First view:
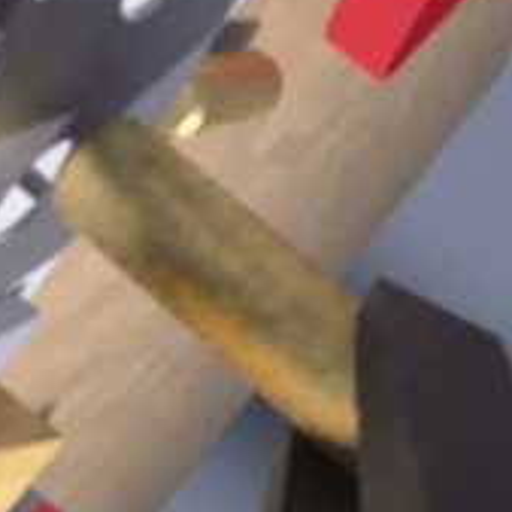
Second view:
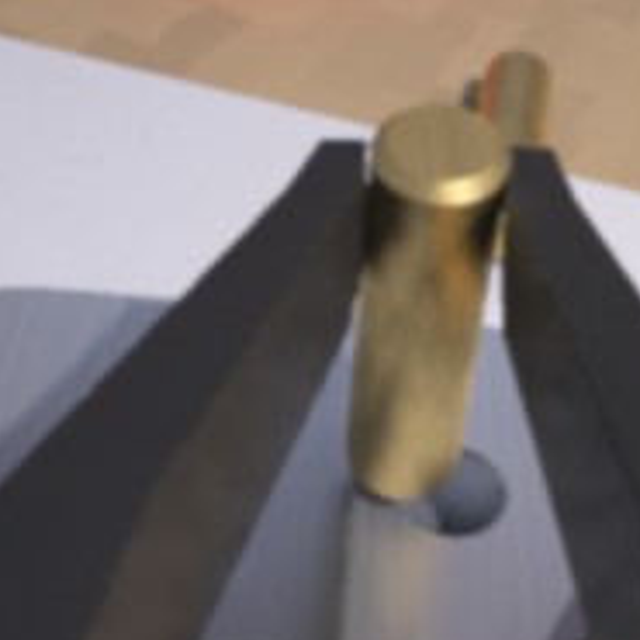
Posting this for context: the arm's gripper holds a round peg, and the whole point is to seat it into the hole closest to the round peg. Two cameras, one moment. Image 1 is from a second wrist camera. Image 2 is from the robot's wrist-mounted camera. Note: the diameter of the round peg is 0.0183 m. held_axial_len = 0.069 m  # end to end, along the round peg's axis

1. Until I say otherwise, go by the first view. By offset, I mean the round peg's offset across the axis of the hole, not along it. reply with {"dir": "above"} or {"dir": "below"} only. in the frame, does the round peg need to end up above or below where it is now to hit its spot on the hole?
{"dir": "below"}
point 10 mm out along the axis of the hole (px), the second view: [459, 443]
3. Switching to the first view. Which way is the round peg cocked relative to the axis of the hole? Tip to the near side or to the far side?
far side
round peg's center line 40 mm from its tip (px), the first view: [297, 335]
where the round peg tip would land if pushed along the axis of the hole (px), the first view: [71, 144]
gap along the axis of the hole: 4 mm
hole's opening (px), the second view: [449, 489]
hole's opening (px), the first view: [34, 192]
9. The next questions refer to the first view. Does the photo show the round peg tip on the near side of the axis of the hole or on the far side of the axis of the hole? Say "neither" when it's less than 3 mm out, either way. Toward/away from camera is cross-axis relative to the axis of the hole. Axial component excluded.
neither
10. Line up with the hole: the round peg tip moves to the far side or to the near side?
far side
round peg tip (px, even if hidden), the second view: [402, 454]
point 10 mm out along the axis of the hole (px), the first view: [88, 234]
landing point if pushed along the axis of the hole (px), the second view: [399, 470]
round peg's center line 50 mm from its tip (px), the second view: [429, 243]
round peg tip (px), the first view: [90, 159]
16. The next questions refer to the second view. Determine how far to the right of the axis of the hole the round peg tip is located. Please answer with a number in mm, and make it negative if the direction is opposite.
-8
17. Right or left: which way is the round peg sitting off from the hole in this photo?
left
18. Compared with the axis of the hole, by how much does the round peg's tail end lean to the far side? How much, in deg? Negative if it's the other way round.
-10.4
